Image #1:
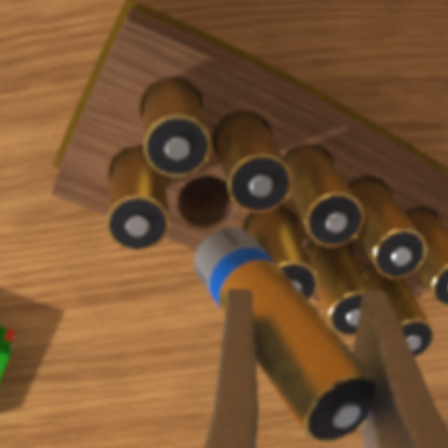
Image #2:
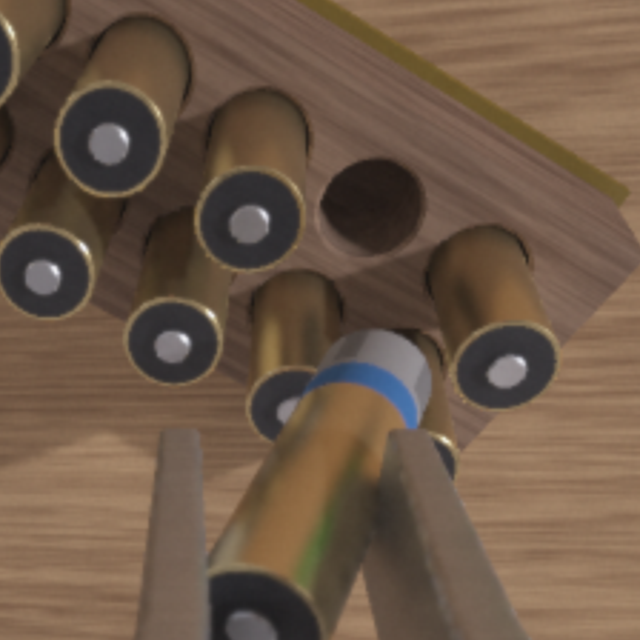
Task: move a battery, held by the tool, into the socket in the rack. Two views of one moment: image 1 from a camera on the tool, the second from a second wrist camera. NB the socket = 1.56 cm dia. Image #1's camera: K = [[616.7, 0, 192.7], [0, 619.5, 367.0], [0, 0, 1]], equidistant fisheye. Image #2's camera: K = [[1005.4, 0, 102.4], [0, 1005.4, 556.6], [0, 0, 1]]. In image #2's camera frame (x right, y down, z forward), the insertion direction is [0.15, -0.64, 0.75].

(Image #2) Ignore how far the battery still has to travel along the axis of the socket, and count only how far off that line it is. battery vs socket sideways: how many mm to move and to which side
2 mm, right
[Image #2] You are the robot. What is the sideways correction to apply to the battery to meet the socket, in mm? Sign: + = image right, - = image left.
+2 mm
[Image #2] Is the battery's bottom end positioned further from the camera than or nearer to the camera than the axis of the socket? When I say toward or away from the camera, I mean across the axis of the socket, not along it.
further
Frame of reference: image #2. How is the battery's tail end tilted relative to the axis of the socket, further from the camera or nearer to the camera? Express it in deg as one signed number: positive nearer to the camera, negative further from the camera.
4.6
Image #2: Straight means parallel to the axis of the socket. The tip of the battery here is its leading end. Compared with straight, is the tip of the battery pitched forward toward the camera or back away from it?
The tip is pitched back away from the camera.
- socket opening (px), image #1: (206, 202)
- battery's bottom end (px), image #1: (224, 256)
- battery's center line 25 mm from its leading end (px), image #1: (275, 321)
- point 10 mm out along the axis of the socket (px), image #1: (210, 218)
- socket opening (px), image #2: (370, 211)
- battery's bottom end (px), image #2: (375, 379)
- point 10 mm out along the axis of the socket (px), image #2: (373, 237)
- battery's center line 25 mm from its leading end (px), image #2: (323, 483)
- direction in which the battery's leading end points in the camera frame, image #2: [0.42, -0.59, 0.69]
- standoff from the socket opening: 40 mm
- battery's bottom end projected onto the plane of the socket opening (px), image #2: (361, 249)
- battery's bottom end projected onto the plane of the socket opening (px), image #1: (208, 181)
